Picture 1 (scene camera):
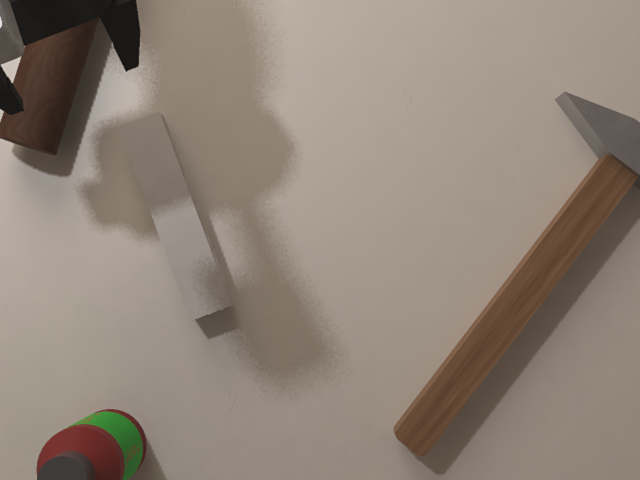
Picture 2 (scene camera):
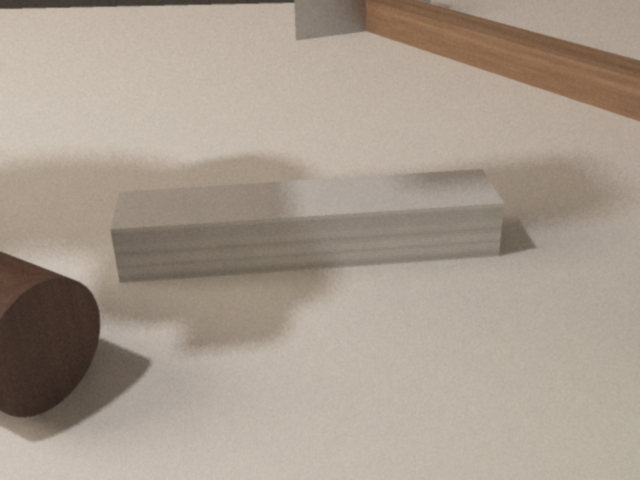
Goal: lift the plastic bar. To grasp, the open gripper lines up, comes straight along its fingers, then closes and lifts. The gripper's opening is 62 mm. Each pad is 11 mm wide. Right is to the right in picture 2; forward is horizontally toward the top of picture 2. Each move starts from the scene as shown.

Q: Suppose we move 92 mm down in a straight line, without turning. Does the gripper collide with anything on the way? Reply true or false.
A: true

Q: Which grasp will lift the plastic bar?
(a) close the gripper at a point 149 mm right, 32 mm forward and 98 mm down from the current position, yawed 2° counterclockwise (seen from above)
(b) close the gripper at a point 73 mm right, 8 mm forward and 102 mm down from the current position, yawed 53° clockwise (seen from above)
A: (a)

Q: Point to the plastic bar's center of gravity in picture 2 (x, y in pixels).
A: (308, 223)

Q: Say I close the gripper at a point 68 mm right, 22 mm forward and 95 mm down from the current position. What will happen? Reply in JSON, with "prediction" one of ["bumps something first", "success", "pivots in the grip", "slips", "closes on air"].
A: {"prediction": "success"}

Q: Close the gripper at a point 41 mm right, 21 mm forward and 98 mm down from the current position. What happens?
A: It's held firmly, and lifts cleanly.
